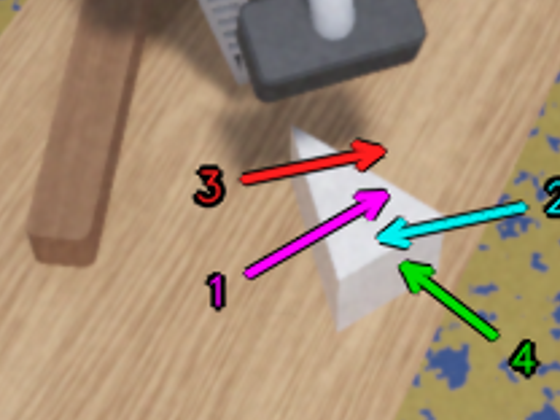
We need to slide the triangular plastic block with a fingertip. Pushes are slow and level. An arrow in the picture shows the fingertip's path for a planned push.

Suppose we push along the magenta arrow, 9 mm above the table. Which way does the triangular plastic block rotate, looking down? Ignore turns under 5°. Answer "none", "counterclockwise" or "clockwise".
clockwise
